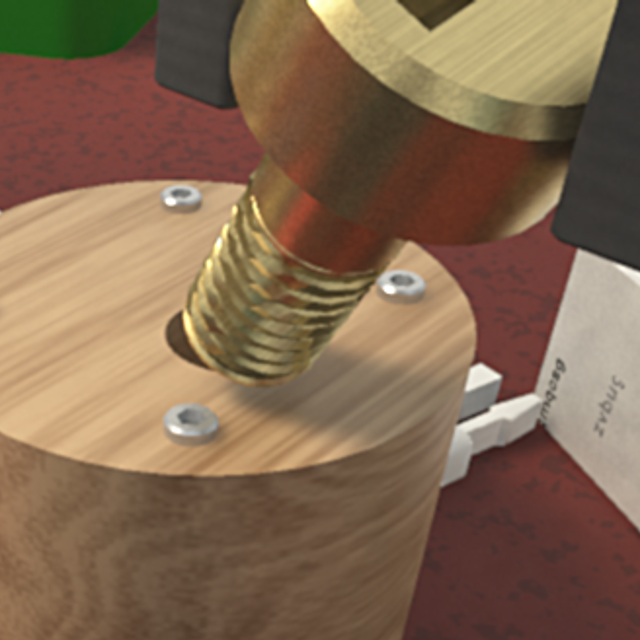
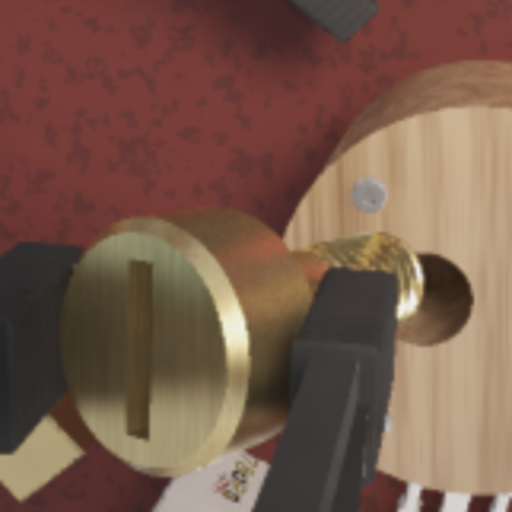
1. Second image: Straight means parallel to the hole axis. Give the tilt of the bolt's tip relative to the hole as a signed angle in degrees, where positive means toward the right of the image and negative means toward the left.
+29°

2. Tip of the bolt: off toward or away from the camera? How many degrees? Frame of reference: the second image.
Away, 4°

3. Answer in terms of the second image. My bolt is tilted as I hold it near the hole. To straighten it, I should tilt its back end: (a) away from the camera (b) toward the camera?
a

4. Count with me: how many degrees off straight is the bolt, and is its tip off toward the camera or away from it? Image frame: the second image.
4 degrees, away from the camera.

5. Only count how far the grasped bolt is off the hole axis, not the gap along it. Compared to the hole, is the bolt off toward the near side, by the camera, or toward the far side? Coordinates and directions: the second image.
Toward the near side, 4 mm.

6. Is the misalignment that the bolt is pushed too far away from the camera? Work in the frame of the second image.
No

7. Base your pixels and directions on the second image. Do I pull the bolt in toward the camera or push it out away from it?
Push it out away from the camera, 4 mm.

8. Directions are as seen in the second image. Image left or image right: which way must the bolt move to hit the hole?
Image right

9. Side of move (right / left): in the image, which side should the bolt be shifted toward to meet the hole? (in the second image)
Right

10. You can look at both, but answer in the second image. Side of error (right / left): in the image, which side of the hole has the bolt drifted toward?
Left
